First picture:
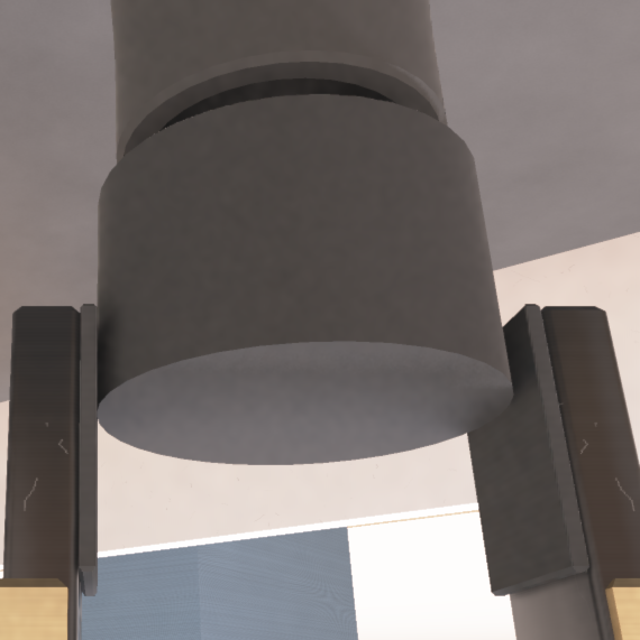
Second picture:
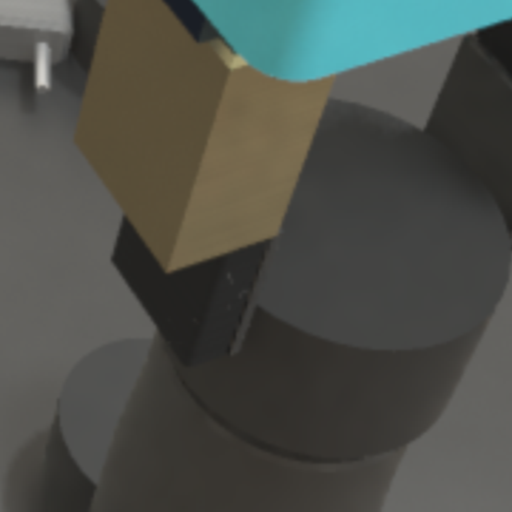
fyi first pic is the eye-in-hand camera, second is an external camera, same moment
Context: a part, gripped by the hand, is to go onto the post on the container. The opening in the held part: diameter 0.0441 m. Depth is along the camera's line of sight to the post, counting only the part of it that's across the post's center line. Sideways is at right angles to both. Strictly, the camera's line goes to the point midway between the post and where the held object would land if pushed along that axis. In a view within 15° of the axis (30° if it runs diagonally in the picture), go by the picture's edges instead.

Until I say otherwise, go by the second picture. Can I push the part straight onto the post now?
Yes. It's lined up and straight, so guide it straight on.
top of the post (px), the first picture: (277, 161)
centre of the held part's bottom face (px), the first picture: (281, 204)
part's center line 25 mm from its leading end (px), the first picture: (294, 384)
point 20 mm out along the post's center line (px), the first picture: (288, 296)
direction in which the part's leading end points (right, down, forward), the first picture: [0.01, -0.93, 0.38]
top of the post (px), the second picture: (293, 350)
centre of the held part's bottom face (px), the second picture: (302, 327)
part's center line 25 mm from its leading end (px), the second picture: (340, 232)
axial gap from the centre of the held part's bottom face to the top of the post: 6.7 mm
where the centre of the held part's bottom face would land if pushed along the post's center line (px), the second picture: (293, 350)
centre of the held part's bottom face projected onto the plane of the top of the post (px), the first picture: (277, 161)
